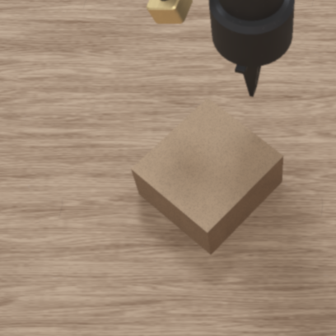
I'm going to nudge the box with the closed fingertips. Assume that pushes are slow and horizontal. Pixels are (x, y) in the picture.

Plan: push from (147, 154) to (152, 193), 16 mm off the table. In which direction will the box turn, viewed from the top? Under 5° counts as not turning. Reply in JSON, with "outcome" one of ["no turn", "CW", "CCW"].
{"outcome": "CCW"}
